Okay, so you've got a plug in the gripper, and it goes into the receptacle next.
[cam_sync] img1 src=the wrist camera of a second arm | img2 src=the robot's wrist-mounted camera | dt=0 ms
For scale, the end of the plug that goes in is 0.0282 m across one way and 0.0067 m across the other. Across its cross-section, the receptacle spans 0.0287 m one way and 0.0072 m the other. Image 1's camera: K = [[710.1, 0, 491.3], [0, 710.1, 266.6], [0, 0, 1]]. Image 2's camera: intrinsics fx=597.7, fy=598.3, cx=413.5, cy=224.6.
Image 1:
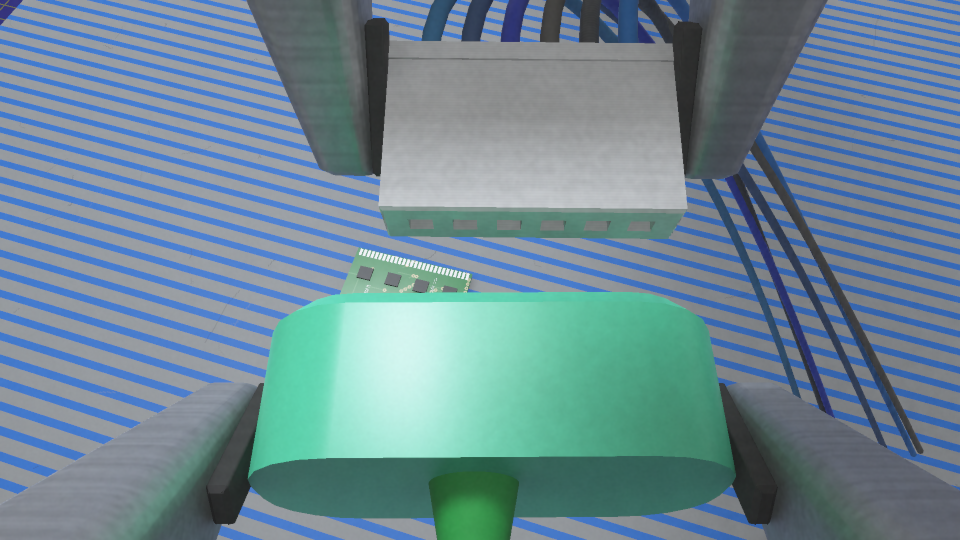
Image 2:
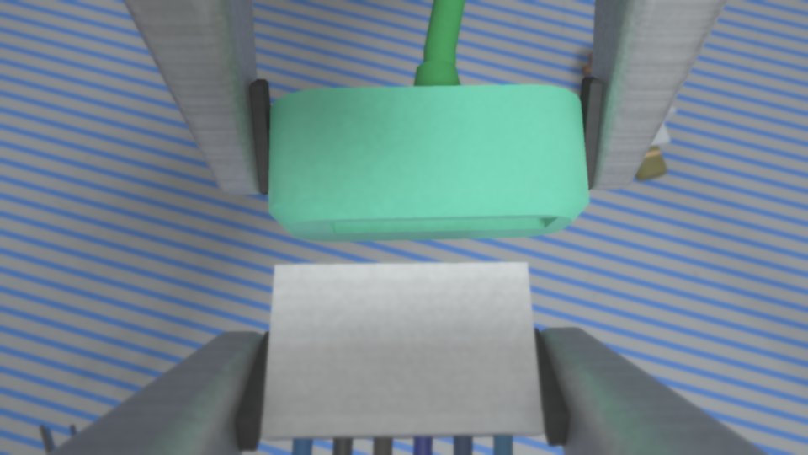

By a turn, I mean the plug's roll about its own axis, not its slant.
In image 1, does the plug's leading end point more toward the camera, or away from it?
toward
